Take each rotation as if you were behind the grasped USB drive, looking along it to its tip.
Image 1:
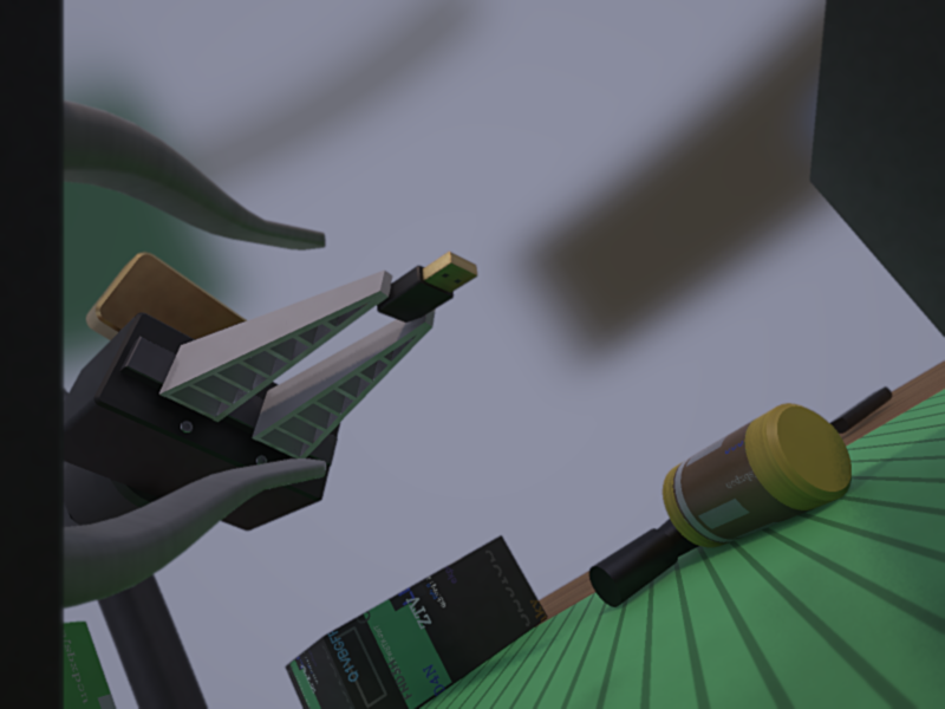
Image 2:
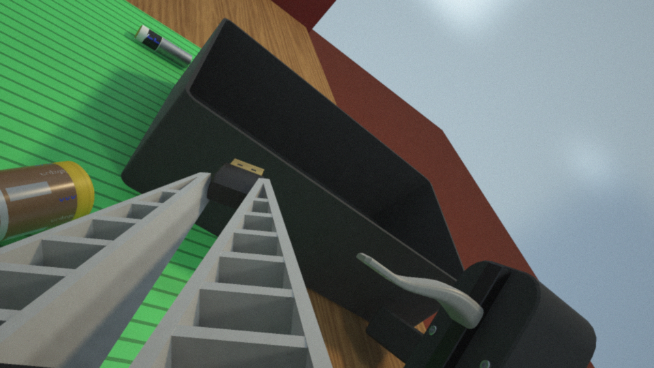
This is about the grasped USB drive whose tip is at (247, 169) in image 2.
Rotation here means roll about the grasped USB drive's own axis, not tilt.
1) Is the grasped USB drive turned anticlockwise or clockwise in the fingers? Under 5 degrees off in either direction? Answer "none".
clockwise
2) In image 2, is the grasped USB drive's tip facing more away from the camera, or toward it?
away
